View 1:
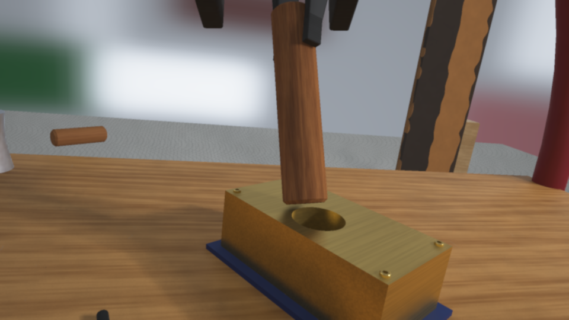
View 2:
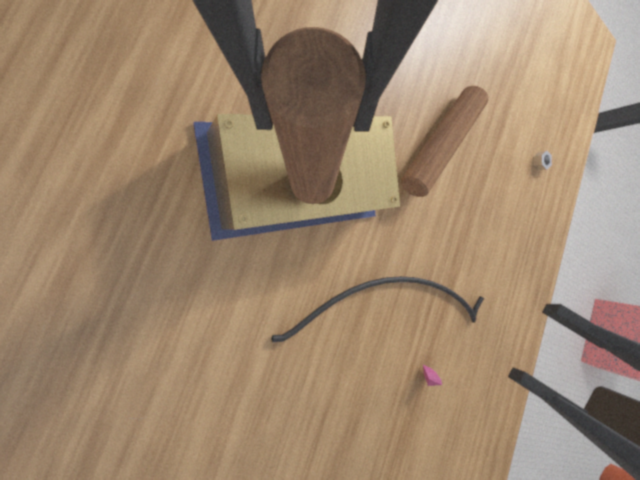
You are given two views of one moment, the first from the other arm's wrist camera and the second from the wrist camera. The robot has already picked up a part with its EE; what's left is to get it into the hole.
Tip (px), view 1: (305, 203)
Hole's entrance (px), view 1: (318, 218)
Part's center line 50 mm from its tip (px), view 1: (299, 121)
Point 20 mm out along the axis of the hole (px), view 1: (323, 186)
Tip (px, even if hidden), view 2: (312, 183)
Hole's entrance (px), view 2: (321, 180)
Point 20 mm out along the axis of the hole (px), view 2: (337, 175)
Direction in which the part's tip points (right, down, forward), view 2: [-0.02, 0.06, 1.00]
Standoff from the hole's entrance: 6.0 mm
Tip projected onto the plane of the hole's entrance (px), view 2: (308, 184)
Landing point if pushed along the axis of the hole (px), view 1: (304, 212)
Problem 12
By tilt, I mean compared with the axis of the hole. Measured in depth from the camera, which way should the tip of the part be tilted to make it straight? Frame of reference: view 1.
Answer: Away from the camera
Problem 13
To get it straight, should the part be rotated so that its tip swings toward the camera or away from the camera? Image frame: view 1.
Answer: Away from the camera
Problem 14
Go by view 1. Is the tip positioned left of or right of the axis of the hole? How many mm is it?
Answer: Left, 9.1 mm
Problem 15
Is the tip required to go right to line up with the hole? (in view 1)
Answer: Yes
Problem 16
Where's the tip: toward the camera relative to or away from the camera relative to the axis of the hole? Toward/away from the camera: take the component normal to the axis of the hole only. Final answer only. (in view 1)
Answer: Away
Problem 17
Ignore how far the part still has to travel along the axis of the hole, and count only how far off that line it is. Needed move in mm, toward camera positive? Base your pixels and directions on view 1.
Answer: 4.7 mm
